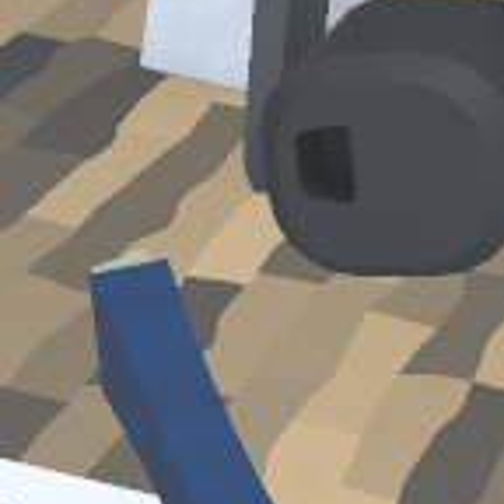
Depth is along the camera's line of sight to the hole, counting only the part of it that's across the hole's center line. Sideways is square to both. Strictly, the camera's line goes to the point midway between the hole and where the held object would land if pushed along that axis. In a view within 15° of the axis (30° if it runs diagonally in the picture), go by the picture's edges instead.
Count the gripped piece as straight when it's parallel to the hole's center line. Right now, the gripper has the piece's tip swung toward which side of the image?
Left
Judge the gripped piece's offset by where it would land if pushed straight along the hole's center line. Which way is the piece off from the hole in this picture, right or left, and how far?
Left, 4.9 mm
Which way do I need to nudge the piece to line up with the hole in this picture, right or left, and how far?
Right, 4.9 mm
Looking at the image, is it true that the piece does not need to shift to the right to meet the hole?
No
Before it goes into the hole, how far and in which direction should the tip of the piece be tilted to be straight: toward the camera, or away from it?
26° toward the camera
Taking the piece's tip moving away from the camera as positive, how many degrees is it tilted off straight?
26°
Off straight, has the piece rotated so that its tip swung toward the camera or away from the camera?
Away from the camera
